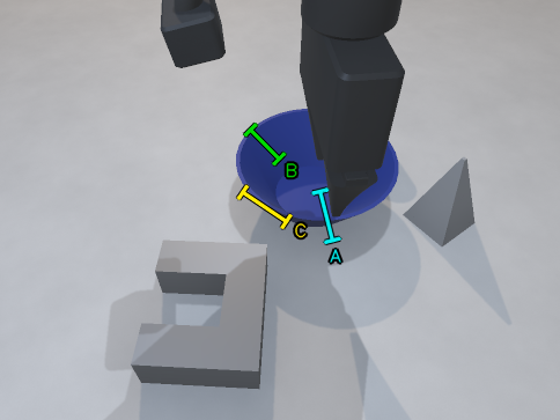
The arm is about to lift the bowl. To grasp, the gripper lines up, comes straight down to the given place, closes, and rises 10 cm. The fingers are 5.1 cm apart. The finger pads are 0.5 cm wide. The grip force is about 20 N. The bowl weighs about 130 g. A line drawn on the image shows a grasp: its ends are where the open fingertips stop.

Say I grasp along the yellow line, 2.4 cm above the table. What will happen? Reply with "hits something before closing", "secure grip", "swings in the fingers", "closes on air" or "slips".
hits something before closing
